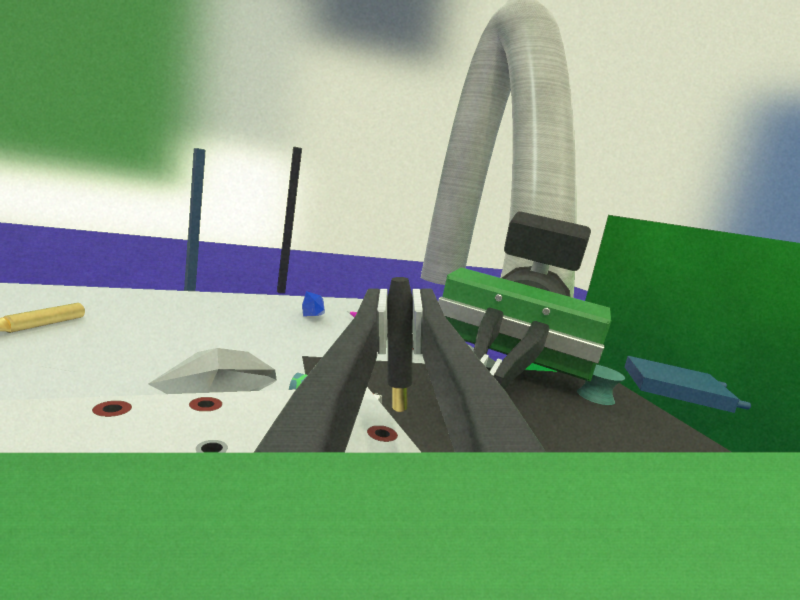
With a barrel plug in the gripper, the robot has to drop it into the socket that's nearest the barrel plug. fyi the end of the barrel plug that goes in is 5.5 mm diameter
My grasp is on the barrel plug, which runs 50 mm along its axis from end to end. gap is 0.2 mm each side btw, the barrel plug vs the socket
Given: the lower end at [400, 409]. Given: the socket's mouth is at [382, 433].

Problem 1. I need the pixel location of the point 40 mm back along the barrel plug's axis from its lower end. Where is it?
[400, 307]
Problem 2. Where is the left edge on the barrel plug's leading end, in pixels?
[394, 409]
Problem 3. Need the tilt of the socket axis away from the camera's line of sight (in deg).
61.0°
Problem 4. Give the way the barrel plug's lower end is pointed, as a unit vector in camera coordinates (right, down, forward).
[0.00, 0.95, 0.31]
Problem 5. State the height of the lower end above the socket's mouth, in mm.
12 mm
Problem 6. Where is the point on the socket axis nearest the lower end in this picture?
[387, 405]
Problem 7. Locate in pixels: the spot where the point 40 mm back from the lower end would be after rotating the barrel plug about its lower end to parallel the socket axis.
[419, 305]
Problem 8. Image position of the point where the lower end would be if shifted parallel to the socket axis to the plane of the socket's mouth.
[394, 437]
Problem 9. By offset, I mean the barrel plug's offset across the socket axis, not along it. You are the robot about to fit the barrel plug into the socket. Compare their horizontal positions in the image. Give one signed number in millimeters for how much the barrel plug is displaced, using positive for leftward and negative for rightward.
-5 mm
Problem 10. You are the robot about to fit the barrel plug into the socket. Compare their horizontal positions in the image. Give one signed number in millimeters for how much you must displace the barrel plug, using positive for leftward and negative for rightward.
+5 mm
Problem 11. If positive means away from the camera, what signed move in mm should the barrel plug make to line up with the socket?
+1 mm
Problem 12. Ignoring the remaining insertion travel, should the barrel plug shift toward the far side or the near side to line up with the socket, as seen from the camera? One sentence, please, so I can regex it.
It should shift toward the far side.
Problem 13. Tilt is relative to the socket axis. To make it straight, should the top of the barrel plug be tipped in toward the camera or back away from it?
It should be tipped 5.6 degrees back away from the camera.
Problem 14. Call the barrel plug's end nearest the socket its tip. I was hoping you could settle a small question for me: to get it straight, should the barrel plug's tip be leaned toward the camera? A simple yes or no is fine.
Yes
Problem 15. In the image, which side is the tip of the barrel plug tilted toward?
Right
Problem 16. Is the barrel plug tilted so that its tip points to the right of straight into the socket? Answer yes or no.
yes
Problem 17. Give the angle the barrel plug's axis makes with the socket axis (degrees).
10.8°
